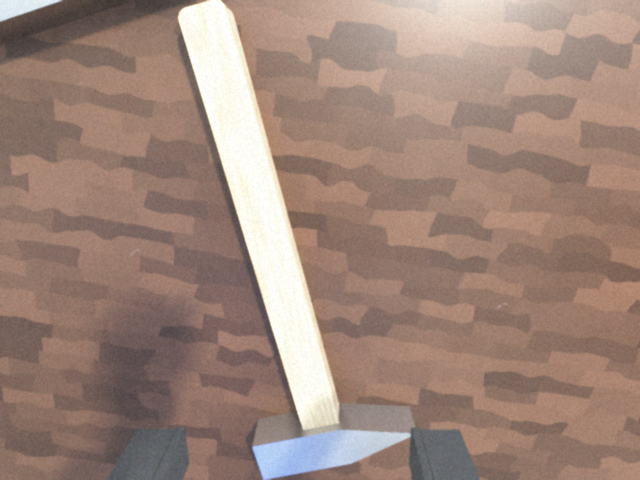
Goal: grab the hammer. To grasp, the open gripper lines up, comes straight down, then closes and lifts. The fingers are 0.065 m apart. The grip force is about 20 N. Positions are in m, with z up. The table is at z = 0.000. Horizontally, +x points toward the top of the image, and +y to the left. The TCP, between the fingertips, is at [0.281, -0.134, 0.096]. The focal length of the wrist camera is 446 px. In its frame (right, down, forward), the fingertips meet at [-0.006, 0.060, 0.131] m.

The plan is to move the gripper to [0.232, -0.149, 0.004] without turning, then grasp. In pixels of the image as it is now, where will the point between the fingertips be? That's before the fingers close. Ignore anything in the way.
[341, 396]

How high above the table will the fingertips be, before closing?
0.004 m

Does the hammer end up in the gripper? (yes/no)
yes

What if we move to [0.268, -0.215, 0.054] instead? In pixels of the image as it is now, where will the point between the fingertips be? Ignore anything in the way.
[514, 399]

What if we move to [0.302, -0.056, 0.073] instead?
[68, 338]
